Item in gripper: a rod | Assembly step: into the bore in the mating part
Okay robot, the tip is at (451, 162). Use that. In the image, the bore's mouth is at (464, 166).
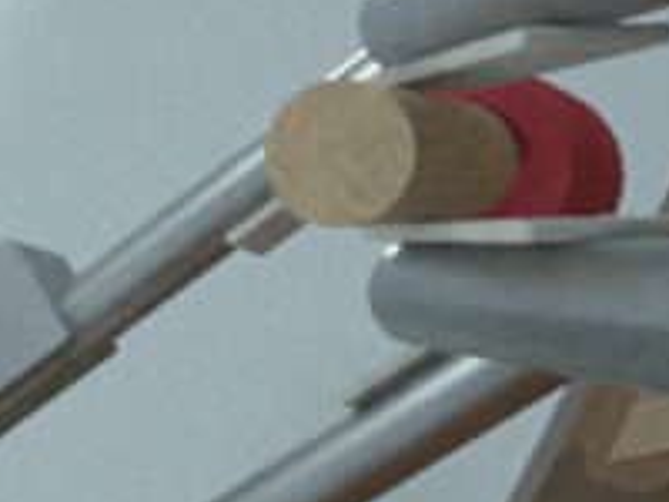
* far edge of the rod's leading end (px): (394, 146)
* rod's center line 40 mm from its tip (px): (354, 154)
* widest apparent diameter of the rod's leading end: 126 px
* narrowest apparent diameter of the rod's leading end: 116 px
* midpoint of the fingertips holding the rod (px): (418, 158)
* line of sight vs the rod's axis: 14°
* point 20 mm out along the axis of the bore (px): (416, 153)
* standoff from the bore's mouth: 6.8 mm
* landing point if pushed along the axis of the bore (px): (467, 166)
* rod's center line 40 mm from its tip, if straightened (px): (338, 130)
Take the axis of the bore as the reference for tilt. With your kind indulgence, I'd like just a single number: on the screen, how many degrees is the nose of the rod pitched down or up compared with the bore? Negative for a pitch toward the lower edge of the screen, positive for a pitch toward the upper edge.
+3°
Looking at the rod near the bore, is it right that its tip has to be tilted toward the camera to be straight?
Yes
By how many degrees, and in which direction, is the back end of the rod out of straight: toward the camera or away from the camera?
4°, toward the camera
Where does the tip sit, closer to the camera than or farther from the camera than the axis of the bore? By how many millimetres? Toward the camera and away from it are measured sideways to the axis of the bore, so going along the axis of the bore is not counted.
closer, 0.4 mm
